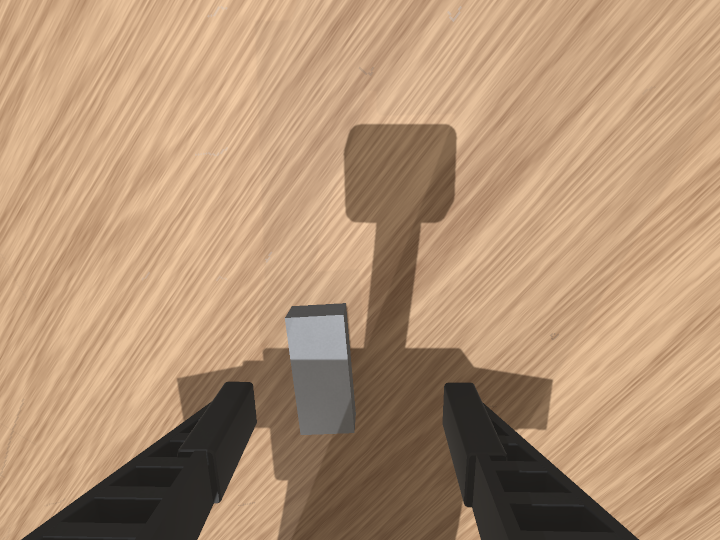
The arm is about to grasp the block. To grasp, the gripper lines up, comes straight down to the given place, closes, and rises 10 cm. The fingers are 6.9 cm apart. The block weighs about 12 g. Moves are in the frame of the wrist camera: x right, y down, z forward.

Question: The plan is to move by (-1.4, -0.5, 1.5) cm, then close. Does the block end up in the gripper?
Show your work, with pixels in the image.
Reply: Open fingertips: (231, 378) and (400, 378)
Their height above the table: 0.4 cm
Way in: clear.
The fingers overlap it by 0.8 cm from their tips.
Width at the pads: 2.1 cm
Once gripped, the pads press on it head-on.
Weight: about 12 g
Center of mass: (323, 369), 0.5 cm horizontally from the middle of where it's gripped
The pads can hold that.
Answer: Yes

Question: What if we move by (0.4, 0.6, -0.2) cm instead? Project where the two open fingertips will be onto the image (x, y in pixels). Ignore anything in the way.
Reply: (265, 420) and (456, 422)

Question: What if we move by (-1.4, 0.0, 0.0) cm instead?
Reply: (217, 403) and (404, 404)

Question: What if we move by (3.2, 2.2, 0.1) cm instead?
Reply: (340, 461) and (528, 463)

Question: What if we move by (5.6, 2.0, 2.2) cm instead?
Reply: (399, 431) and (563, 433)
